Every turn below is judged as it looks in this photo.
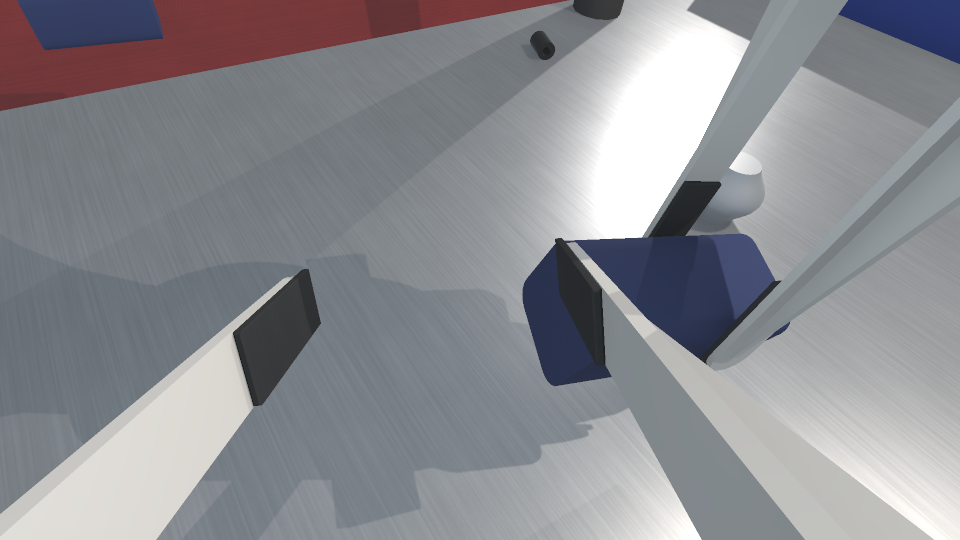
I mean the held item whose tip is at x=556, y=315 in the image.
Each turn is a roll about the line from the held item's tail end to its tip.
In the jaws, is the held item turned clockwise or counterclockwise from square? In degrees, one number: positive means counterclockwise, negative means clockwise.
-14.6

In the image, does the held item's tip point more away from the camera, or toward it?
Toward

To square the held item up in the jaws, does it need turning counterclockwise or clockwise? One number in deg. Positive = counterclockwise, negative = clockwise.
14.6
